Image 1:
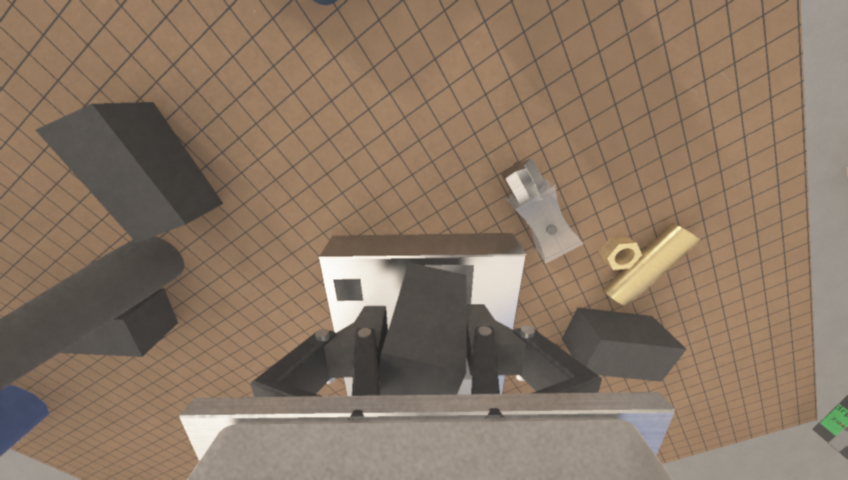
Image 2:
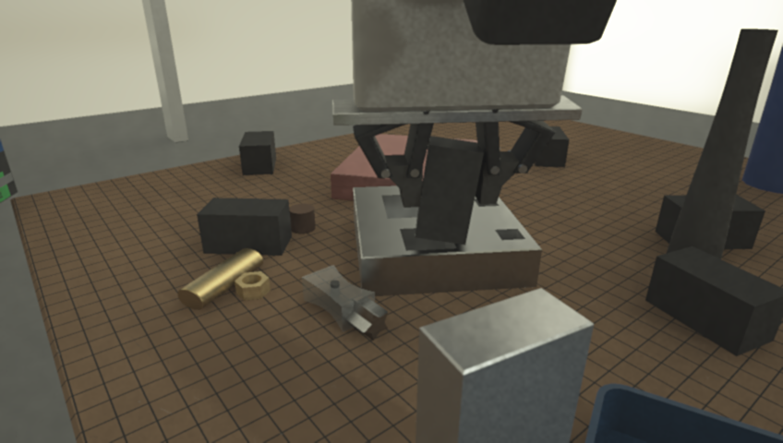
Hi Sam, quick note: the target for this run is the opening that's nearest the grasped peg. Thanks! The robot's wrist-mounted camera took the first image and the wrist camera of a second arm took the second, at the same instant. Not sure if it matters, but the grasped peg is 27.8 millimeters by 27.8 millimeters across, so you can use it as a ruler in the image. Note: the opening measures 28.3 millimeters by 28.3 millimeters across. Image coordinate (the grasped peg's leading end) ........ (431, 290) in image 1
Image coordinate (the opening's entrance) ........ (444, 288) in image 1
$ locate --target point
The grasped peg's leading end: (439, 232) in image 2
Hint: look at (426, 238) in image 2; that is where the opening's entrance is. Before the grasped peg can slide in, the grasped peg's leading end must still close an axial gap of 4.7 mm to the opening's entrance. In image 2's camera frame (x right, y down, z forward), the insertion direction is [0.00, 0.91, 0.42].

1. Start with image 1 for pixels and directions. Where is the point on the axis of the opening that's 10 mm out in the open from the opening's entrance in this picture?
(446, 301)
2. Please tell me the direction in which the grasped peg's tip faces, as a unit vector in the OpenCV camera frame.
[0.13, -0.51, 0.85]
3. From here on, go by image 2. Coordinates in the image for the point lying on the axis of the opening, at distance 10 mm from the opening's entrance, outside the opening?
(427, 222)
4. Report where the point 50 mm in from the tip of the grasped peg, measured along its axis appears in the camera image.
(454, 146)
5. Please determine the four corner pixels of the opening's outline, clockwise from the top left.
(399, 228), (445, 226), (456, 248), (406, 250)
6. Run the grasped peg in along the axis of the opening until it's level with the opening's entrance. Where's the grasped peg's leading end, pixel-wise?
(439, 239)
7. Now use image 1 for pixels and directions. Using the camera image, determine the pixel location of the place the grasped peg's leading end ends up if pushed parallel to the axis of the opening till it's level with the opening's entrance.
(431, 285)
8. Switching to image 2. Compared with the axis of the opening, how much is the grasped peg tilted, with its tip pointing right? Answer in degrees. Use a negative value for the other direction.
-7
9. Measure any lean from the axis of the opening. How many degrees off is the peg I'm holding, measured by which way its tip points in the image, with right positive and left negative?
-7°
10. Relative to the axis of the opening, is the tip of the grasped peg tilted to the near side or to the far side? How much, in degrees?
Near side, 5°
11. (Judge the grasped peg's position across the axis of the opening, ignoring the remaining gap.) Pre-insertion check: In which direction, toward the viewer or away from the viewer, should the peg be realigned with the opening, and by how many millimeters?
Away from the viewer, 0.9 mm
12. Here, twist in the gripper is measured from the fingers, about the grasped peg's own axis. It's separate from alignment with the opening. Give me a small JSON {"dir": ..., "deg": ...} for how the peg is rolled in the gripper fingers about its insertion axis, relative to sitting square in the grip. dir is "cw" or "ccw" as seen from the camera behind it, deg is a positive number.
{"dir": "cw", "deg": 11}
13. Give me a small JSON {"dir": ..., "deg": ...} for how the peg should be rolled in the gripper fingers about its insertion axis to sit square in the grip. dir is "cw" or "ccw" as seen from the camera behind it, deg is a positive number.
{"dir": "ccw", "deg": 11}
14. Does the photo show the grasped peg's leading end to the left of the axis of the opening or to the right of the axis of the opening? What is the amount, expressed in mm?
Right, 7.2 mm
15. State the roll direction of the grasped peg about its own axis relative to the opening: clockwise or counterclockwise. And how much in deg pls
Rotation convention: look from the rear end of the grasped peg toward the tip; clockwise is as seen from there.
Clockwise, 11°
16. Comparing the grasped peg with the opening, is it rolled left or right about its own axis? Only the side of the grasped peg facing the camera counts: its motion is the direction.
Left
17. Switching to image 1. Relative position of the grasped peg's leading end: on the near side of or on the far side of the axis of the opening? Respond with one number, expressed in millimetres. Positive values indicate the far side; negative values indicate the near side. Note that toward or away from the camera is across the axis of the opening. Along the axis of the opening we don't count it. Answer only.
-3.0
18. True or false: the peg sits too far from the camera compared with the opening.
False
